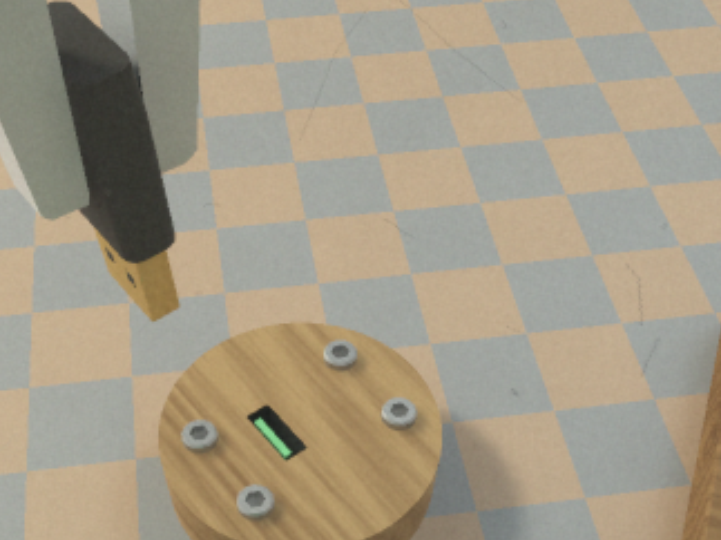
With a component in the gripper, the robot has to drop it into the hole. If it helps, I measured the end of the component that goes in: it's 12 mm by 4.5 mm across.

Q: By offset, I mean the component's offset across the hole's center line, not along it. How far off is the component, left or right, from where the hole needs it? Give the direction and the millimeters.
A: 17 mm left
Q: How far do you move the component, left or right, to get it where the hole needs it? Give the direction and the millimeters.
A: 17 mm right
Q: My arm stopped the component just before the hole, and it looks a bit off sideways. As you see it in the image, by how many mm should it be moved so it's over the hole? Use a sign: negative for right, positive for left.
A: -17 mm
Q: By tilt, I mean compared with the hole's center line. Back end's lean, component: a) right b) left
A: b
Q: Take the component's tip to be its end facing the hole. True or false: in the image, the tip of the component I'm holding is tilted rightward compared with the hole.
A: True
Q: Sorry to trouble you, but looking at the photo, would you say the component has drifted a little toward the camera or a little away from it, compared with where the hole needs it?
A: toward
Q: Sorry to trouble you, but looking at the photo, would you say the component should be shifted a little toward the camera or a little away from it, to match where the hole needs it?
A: away
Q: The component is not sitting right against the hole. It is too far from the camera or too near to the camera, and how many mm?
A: Too near to the camera, by 2 mm.
